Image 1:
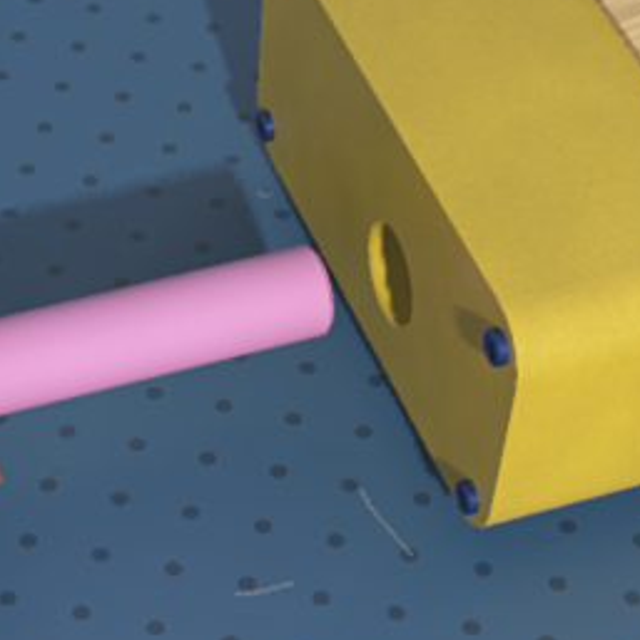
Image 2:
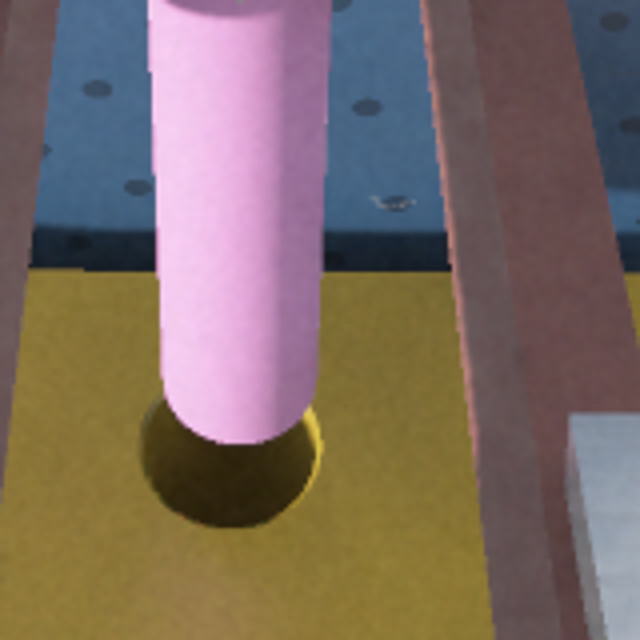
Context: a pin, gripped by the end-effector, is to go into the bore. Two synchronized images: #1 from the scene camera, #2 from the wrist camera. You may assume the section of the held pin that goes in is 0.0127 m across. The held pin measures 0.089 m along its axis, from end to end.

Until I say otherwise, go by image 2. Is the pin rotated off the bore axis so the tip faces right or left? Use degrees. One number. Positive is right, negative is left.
+0.5

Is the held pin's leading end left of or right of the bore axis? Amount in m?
right, 0.001 m

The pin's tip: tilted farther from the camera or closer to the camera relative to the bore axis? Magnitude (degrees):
farther, 0.1°

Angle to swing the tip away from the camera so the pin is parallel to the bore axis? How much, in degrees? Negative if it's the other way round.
-0.1
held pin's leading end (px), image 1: [318, 288]
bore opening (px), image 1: [390, 275]
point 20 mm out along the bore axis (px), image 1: [257, 307]
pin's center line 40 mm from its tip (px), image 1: [45, 355]
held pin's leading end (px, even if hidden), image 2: [240, 379]
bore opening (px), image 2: [229, 444]
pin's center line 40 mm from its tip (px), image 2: [240, 84]
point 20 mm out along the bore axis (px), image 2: [231, 316]
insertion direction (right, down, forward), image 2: [-0.01, 0.73, 0.69]
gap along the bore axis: 0.011 m
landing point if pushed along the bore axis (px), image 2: [238, 444]
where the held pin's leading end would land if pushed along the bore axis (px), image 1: [388, 272]

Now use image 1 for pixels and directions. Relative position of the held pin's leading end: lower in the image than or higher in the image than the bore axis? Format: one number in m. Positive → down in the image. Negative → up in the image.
-0.001
